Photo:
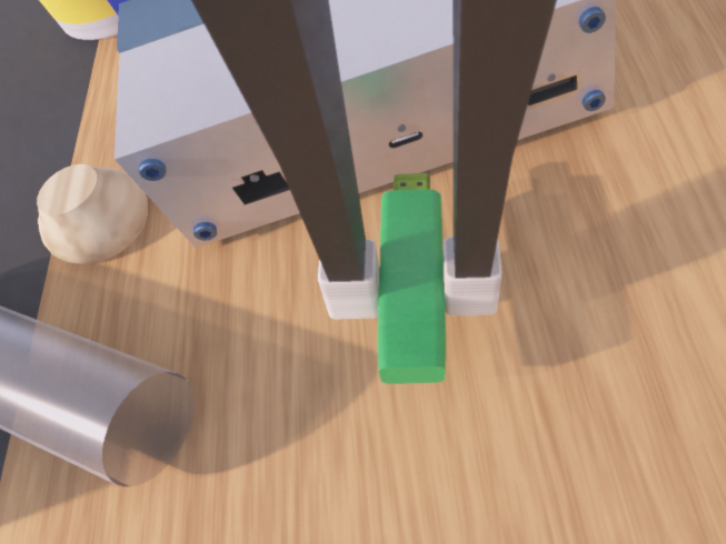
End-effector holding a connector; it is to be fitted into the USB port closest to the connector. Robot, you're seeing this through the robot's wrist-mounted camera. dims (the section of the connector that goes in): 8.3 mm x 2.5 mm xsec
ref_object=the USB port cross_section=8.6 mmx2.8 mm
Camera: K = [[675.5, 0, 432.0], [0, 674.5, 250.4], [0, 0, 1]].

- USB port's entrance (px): (405, 140)
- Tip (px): (411, 176)
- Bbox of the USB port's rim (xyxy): [388, 131, 423, 148]
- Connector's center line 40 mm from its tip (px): (412, 334)
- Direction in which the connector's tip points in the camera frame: [-0.02, -0.83, 0.55]
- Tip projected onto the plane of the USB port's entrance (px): (401, 141)
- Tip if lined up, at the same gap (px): (416, 174)
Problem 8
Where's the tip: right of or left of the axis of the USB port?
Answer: Left
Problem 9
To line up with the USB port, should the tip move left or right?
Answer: Right
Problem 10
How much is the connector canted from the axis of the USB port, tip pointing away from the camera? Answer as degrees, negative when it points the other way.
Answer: -0.5
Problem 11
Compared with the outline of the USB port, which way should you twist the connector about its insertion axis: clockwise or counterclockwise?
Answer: Twist it counterclockwise.
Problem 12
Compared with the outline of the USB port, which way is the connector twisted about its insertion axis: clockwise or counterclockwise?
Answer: It's twisted clockwise.
